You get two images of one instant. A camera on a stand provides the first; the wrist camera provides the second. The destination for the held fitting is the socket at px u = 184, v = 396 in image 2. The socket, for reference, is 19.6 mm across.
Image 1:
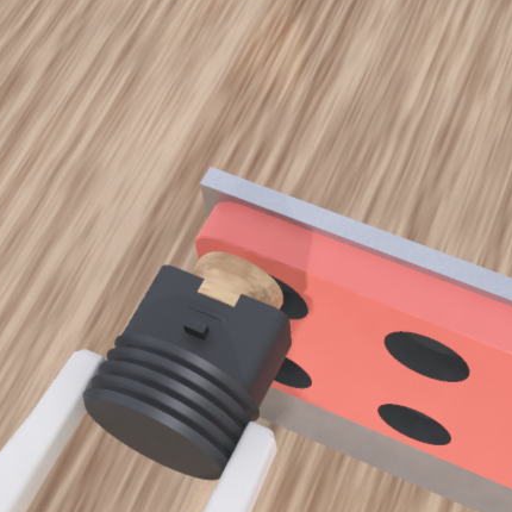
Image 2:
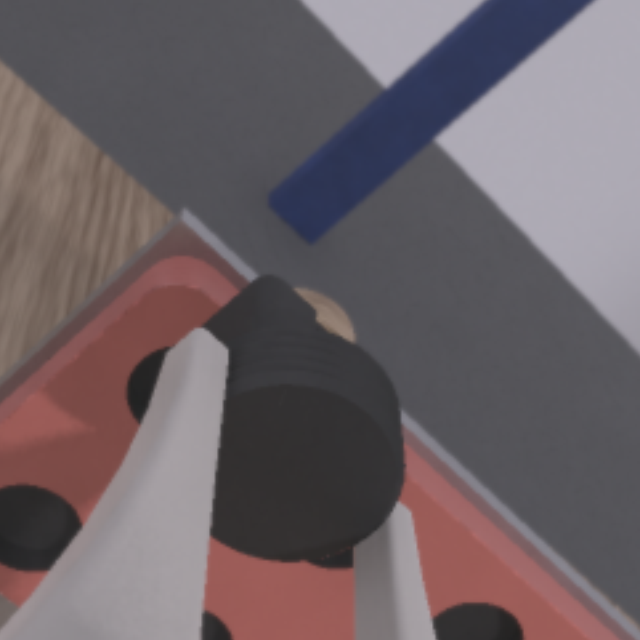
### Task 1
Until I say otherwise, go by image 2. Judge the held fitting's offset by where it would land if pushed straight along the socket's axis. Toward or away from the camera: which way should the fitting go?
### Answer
Away from the camera
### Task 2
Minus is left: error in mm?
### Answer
16.4 mm
